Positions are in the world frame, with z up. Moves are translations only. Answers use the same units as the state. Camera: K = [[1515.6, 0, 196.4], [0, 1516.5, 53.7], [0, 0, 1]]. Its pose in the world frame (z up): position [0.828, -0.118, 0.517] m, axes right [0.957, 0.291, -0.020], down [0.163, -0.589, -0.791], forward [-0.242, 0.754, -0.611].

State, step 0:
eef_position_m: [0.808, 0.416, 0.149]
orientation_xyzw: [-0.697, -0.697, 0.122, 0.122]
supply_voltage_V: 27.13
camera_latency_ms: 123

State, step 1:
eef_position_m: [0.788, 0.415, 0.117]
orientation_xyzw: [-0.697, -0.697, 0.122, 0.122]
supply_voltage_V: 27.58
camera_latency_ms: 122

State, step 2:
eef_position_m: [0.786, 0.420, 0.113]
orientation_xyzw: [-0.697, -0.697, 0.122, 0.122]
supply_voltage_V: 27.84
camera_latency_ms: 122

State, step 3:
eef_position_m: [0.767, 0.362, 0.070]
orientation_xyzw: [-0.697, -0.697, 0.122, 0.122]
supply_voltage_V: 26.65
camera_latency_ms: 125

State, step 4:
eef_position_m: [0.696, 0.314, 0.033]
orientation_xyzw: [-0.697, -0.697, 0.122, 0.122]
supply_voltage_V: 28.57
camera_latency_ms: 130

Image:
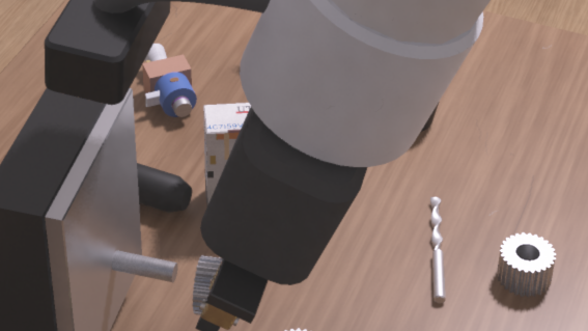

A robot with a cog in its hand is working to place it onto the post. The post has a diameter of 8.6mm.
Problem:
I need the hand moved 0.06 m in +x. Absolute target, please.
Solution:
[0.756, 0.314, 0.033]
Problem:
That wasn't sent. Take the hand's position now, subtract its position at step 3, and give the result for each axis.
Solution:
[-0.071, -0.048, -0.037]
